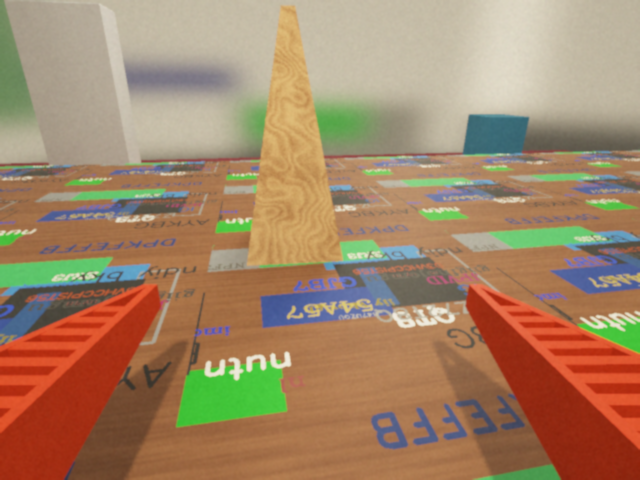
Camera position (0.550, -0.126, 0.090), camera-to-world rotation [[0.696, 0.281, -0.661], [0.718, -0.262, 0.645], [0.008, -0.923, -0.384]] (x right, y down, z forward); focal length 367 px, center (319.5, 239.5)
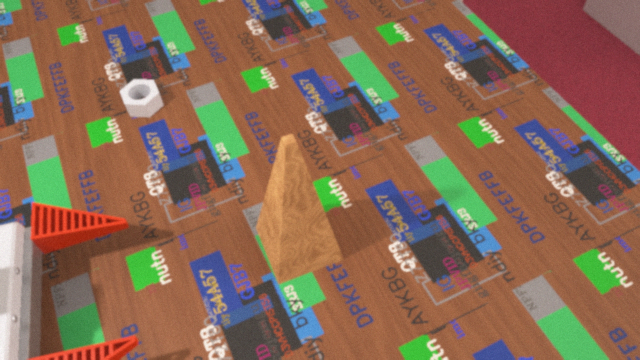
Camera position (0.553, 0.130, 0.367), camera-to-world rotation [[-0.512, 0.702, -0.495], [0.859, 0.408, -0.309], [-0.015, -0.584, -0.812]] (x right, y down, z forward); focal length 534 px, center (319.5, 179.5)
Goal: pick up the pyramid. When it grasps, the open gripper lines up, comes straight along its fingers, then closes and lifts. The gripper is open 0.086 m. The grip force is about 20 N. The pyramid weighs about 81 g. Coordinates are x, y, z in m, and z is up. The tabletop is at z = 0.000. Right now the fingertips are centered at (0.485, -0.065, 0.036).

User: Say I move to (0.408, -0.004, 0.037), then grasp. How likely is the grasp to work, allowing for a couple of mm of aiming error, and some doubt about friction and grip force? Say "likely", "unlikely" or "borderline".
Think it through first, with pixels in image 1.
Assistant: Open fingertips: (215, 194) and (379, 194)
Their height above the table: 0.037 m
Way in: clear.
The fingers overlap it by 0.002 m from their tips.
They only catch its edge, so the first finger pushes it aside.
Answer: unlikely

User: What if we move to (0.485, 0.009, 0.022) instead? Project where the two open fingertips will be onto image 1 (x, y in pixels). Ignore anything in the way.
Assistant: (339, 261) and (541, 261)

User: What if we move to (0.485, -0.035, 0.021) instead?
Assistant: (253, 300) and (500, 300)

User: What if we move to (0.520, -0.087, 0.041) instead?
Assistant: (106, 396) and (605, 394)

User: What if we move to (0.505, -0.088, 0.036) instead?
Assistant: (85, 373) and (507, 372)

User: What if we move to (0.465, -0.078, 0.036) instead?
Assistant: (85, 285) and (380, 285)
